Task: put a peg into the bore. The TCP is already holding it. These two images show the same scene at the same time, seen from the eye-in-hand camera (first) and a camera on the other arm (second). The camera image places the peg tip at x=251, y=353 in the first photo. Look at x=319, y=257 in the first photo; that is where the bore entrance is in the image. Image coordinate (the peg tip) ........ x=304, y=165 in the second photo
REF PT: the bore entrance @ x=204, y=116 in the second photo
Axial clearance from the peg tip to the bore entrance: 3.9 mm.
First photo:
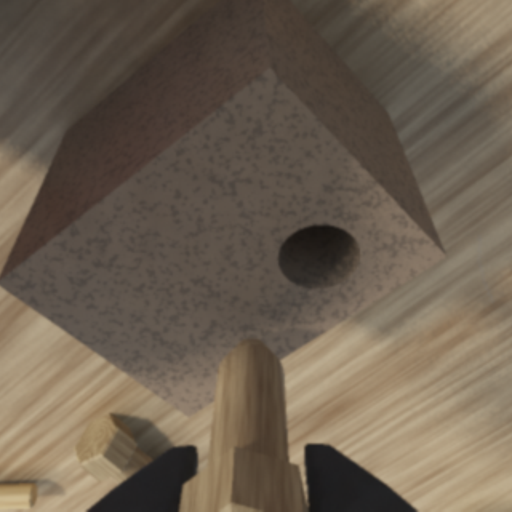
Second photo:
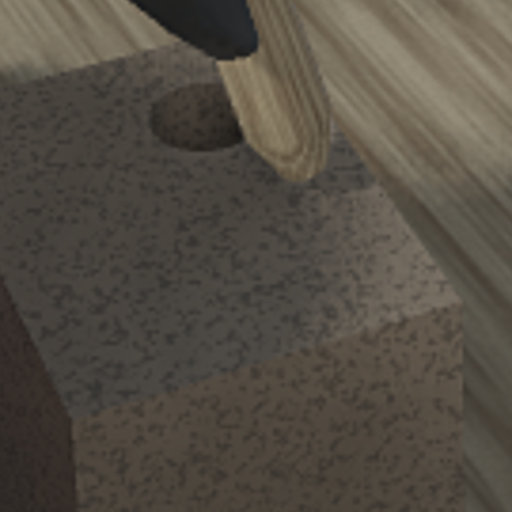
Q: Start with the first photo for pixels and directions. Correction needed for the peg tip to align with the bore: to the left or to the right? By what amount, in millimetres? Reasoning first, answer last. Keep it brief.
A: Tip at x=251, y=353, bore at x=319, y=257
Gap along the axis ≈ 3.9 mm
Pushed straight in, it lands at x=251, y=332
Its miss has a component of 73.7 px to the left
Scale that way ≈ 7.15 px/mm
Offset = 73.7 / 7.15 = 10.3 mm
So: Right, 10.3 mm
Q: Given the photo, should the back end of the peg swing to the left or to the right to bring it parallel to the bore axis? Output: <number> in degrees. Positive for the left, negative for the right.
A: 0
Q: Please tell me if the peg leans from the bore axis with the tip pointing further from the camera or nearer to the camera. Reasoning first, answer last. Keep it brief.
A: If it were straight, the peg would be seen about 48° from end-on
It's seen about 32° from end-on
Its back end leans 48 - 32 = 16° nearer to the camera, so its tip points further from the camera
So: Further
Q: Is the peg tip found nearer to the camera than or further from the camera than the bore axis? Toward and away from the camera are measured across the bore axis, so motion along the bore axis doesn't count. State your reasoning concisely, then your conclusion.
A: The first photo: tip at x=251, y=353, bore at x=319, y=257
The second photo: tip at x=304, y=165, bore at x=204, y=116
Let g be the gap along the axis, d the offset away from the first photo's camera, and s the offset to the right in the first photo
s ≈ -10.3 mm
In the first photo it looks 11.6 mm out along the axis: 0.66 g + 0.75 d + 0.06 s = 11.6
In the second photo it looks -5.0 mm out along the axis: 0.8 g - 0.17 d + 0.57 s = -5.0
Solving: g = 3.8 mm, d = 12.9 mm
So: Further
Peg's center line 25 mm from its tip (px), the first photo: x=247, y=488
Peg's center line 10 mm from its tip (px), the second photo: x=272, y=78
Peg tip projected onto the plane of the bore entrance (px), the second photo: x=305, y=198
